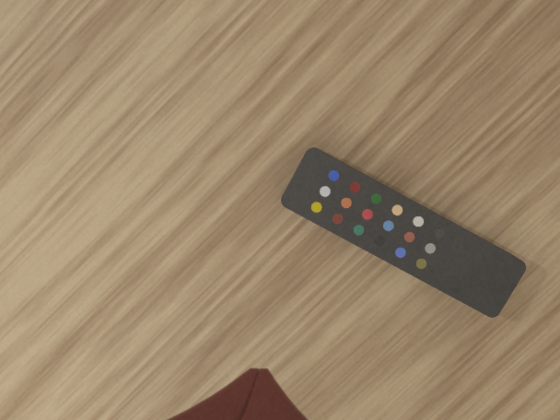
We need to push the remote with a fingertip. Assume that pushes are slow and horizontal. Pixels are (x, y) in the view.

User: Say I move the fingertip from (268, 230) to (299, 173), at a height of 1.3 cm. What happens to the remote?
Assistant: It slides, and turns clockwise by about 15° (seen from above).
